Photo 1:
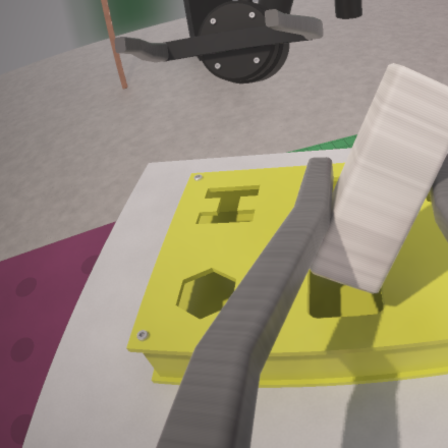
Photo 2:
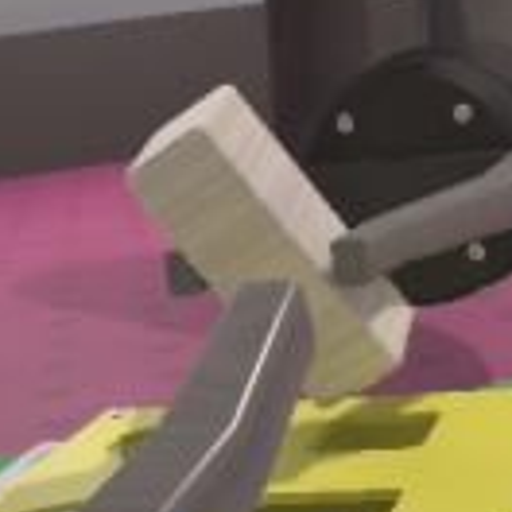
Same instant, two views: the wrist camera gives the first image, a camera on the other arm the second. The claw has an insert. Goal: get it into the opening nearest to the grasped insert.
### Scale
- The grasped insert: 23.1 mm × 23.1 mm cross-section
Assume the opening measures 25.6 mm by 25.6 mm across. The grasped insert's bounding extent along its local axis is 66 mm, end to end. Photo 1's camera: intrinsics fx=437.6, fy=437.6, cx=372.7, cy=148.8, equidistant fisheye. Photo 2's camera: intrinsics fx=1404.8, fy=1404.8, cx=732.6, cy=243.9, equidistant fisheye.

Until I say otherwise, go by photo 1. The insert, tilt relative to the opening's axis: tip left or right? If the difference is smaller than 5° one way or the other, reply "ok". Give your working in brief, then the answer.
Tip at (342, 268)
50 mm back along its center line: (406, 128)
If it were straight, that would be at (328, 135)
The difference has a component of 83.8 px right
At about 3.59 px/mm, that's 83.8 / 3.59 = 23.3 mm
Its rear end leans asin(23.3 / 50) = 28° that way, so its tip points left
Answer: left
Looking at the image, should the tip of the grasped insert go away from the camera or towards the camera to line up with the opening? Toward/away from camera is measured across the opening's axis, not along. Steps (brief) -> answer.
Photo 1: tip at (342, 268), opening at (344, 286)
Photo 2: tip at (369, 362), opening at (374, 430)
Let g be the gap along the axis, d the offset away from photo 1's camera, and s the offset to the right in photo 1
s ≈ 0.0 mm
In photo 1 it looks 6.2 mm out along the axis: 0.65 g + 0.76 d = 6.2
In photo 2 it looks 14.9 mm out along the axis: 0.96 g - 0.28 d + 0.07 s = 14.9
Solving: g = 14.3 mm, d = -4.1 mm
Answer: away
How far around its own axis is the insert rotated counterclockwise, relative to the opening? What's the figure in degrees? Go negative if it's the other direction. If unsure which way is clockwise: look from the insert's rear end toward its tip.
-4
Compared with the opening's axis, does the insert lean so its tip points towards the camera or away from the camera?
towards
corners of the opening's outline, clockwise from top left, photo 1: (309, 263), (377, 258), (384, 312), (308, 317)
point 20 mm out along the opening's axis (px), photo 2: (362, 342)
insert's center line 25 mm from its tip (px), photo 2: (297, 278)
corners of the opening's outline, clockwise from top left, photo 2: (334, 415), (443, 409), (419, 447), (302, 452)
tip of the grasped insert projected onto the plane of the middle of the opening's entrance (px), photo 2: (378, 425)
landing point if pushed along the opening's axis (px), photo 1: (345, 295)
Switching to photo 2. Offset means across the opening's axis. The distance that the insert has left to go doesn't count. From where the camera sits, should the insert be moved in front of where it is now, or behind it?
in front
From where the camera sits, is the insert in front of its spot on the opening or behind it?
behind
